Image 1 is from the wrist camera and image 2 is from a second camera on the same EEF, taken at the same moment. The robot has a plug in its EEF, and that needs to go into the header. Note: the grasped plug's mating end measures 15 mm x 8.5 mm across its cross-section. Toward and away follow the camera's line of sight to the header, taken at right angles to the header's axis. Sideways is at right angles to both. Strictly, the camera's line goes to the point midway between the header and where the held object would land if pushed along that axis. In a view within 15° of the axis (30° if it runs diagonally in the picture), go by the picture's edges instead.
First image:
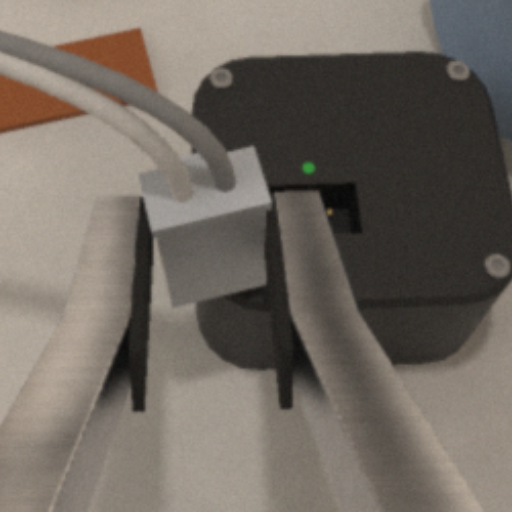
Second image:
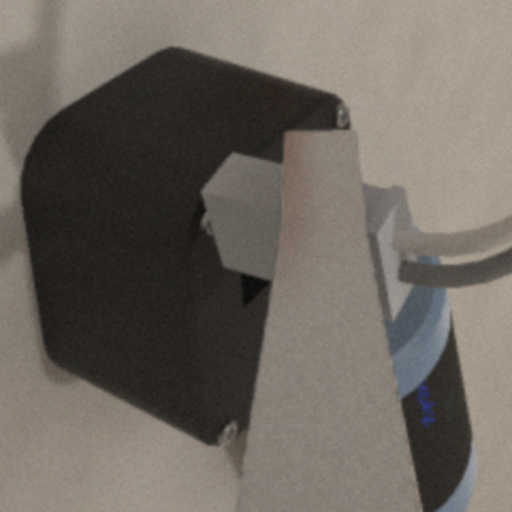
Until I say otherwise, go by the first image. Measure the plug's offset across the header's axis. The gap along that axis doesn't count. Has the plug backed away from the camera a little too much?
No

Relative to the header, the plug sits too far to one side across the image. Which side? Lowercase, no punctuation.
left

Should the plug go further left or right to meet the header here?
right

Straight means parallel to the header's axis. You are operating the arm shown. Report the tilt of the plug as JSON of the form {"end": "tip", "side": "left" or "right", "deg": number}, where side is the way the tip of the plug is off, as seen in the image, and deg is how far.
{"end": "tip", "side": "right", "deg": 4.4}

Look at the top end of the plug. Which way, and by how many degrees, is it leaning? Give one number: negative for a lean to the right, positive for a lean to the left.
+4.4°

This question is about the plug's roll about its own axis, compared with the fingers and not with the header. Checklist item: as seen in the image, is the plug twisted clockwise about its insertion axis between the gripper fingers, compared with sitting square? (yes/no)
No

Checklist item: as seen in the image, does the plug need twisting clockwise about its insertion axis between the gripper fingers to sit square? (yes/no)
Yes

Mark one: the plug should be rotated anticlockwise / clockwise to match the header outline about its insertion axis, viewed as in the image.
clockwise

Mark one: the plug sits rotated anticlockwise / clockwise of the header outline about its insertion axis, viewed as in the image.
anticlockwise

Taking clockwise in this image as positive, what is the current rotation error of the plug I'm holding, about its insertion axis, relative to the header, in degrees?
-11.2°

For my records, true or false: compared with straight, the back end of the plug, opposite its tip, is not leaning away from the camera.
False

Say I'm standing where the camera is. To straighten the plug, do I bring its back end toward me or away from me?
Toward

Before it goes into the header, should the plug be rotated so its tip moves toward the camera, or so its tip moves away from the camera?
It should be rotated so its tip moves away from the camera.
